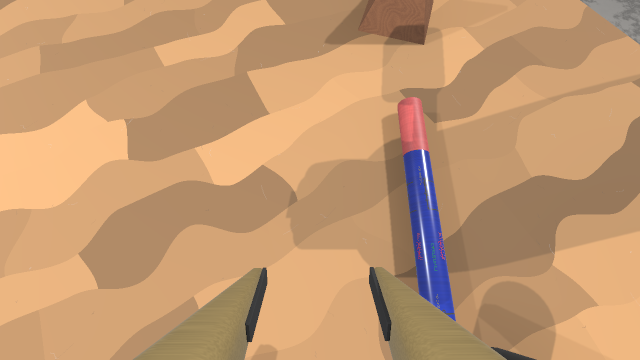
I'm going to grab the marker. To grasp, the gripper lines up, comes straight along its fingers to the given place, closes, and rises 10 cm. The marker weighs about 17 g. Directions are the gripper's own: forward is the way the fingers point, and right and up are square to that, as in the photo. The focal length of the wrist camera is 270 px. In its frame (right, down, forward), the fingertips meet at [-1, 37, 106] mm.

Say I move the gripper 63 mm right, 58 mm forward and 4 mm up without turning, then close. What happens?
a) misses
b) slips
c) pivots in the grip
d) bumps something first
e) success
e

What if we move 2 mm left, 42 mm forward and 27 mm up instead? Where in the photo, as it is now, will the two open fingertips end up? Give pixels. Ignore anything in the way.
[275, 178] and [353, 177]

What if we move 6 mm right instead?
[281, 274] and [383, 274]

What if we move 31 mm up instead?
[262, 201] and [373, 200]
